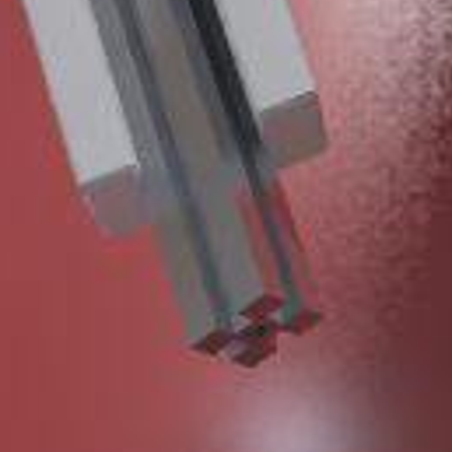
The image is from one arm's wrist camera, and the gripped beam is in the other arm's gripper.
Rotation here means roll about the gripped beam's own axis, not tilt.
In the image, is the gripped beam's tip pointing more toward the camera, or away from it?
Toward
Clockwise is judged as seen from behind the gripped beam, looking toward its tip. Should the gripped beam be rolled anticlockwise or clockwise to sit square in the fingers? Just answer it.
Anticlockwise
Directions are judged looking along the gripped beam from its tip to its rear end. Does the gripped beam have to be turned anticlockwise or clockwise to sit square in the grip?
Clockwise
